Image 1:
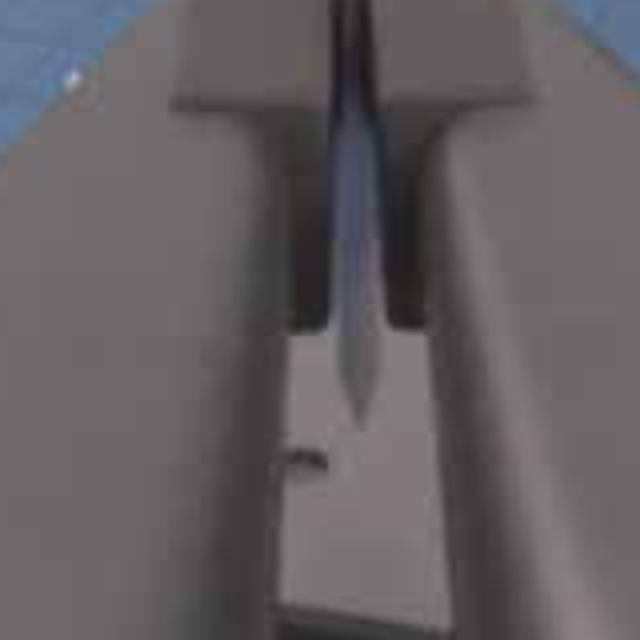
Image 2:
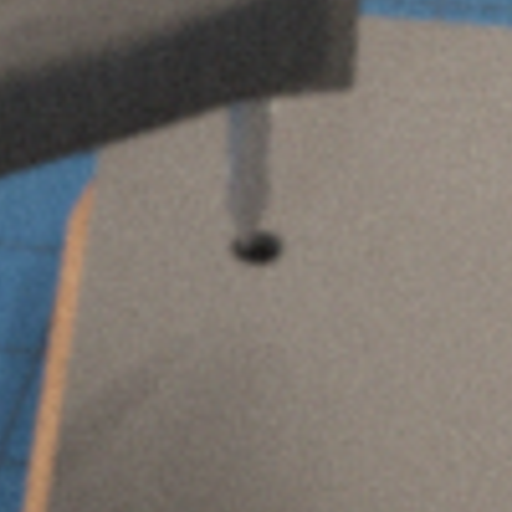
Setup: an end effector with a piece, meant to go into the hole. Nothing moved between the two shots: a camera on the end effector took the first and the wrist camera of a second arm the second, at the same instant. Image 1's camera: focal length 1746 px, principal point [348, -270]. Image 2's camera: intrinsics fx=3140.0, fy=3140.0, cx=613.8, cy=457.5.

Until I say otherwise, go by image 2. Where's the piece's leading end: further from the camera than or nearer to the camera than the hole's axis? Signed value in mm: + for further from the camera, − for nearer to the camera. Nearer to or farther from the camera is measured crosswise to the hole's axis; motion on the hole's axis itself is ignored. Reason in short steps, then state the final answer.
Image 2: tip at [244, 247], hole at [257, 247]
Image 1: tip at [360, 428], hole at [301, 465]
Let g be the gap along the axis, d the offset away from image 2's camera, and s the offset to the right in image 2
s ≈ -1.0 mm
In image 2 it looks 0.0 mm out along the axis: 0.73 g + 0.69 d = 0.0
In image 1 it looks 4.4 mm across the axis (right is positive): -0.96 d + 0.27 s = 4.4
Solving: g = 4.6 mm, d = -4.9 mm
Final answer: -4.9
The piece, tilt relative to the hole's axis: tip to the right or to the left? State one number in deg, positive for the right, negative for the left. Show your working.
Tip at [244, 247]
10 mm back along its center line: [248, 153]
If it were straight, that would be at [248, 153]
The difference has a component of 0.0 px to the right
At about 13.05 px/mm, that's 0.0 / 13.05 = 0.0 mm
Its rear end leans asin(0.0 / 10) = 0° that way
Final answer: 0
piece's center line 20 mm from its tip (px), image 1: [354, 178]
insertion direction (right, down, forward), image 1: [0.02, 0.97, 0.23]
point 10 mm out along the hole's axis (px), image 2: [261, 155]
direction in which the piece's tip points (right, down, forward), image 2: [-0.12, 0.68, 0.73]
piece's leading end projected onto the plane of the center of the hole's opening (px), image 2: [243, 288]
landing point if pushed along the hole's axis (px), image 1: [361, 482]
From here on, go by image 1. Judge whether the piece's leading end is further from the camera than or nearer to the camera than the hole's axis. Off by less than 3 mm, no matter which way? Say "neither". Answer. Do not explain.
neither
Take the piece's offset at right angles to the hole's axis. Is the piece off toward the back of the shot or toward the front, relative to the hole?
Toward the front
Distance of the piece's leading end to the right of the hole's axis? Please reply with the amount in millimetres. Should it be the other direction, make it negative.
+4.4
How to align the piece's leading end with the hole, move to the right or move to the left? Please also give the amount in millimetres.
4.4 mm left
